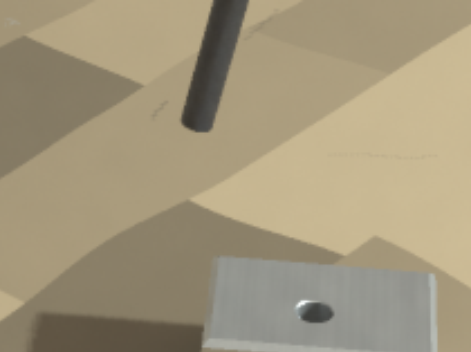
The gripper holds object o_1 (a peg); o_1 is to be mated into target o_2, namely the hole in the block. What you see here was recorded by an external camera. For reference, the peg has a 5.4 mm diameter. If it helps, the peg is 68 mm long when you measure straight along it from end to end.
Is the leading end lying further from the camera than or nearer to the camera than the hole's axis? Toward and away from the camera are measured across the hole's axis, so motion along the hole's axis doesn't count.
further
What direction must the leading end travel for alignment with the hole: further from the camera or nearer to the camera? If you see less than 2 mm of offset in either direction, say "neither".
nearer
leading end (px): (196, 123)
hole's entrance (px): (314, 311)
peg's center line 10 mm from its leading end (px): (211, 69)
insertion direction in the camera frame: [-0.01, 0.74, 0.68]
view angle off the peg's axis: 59°
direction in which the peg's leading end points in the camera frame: [-0.20, 0.70, 0.69]
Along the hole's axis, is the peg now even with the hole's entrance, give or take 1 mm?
no
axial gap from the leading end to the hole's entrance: 14.8 mm
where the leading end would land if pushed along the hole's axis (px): (191, 200)
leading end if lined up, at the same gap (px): (323, 231)
